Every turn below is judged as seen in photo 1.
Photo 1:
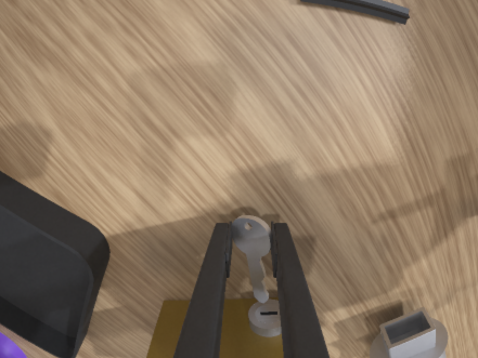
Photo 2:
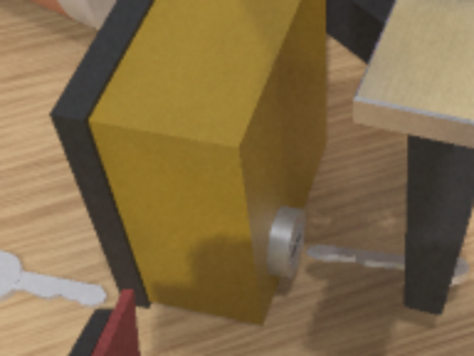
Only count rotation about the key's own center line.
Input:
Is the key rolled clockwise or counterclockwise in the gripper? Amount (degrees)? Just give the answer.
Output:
Clockwise, 30 deg

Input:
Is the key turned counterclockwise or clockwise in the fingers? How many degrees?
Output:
Clockwise, 30 deg
